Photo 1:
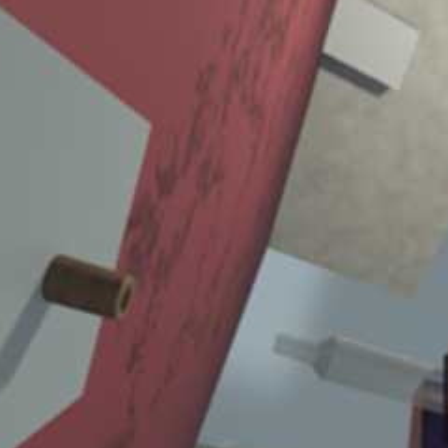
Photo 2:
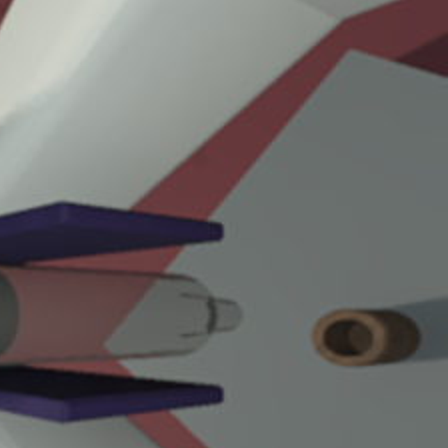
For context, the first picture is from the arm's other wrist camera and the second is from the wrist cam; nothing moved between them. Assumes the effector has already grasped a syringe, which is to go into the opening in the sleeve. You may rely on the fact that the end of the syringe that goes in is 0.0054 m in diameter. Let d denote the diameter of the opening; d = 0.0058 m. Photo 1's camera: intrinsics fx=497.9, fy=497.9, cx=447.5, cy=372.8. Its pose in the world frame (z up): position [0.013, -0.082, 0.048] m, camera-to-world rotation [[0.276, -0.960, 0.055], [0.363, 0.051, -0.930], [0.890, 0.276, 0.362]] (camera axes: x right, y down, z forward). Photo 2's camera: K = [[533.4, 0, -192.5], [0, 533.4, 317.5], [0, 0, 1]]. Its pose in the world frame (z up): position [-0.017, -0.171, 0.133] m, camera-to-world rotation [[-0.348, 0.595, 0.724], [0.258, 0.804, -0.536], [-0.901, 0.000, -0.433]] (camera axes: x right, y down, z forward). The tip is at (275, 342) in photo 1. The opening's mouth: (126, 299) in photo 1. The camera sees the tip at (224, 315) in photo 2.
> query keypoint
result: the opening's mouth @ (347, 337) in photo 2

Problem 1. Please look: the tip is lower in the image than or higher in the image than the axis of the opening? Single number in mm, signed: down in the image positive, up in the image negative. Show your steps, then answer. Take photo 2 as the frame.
Tip at (224, 315), opening at (347, 337)
Gap along the axis ≈ 27.4 mm
Pushed straight in, it lands at (323, 315)
Its miss has a component of 22.5 px up in the image
Scale that way ≈ 6.53 px/mm
Offset = 22.5 / 6.53 = 3.4 mm
=> -3.4
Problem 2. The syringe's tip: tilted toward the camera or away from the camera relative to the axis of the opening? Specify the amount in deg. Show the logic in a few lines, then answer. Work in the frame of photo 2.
Tip at (224, 315)
30 mm back along its center line: (69, 314)
If it were straight, that would be at (69, 314)
The difference has a component of 0.0 px toward the camera
At about 8.03 px/mm, that's 0.0 / 8.03 = 0.0 mm
Its tail end leans asin(0.0 / 30) = 0° that way
=> 0°
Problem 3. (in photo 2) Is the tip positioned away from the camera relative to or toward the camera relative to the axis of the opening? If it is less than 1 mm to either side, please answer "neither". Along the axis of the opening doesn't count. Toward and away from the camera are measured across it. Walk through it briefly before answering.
Photo 2: tip at (224, 315), opening at (347, 337)
Photo 1: tip at (275, 342), opening at (126, 299)
Let g be the gap along the axis, d the offset away from photo 2's camera, and s the offset downward in photo 2
s ≈ -3.4 mm
In photo 2 it looks 11.3 mm out along the axis: 0.33 g + 0.94 d + 0.04 s = 11.3
In photo 1 it looks 27.7 mm out along the axis: 0.98 g + 0.12 d - 0.17 s = 27.7
Solving: g = 27.4 mm, d = 2.6 mm
=> Away
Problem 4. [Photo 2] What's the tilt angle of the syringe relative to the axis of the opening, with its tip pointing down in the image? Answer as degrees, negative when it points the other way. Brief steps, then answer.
Tip at (224, 315)
30 mm back along its center line: (69, 314)
If it were straight, that would be at (69, 314)
The difference has a component of 0.0 px up in the image
At about 9.17 px/mm, that's 0.0 / 9.17 = 0.0 mm
Its tail end leans asin(0.0 / 30) = 0° that way
=> 0
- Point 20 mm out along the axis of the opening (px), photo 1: (238, 332)
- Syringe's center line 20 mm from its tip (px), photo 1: (363, 368)
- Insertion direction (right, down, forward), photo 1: [-0.89, -0.28, -0.36]
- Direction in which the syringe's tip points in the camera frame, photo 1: [-0.89, -0.28, -0.36]
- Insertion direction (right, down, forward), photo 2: [0.90, 0.00, 0.43]
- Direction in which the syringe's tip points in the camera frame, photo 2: [0.90, 0.00, 0.43]
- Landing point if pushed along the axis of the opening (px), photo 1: (131, 299)
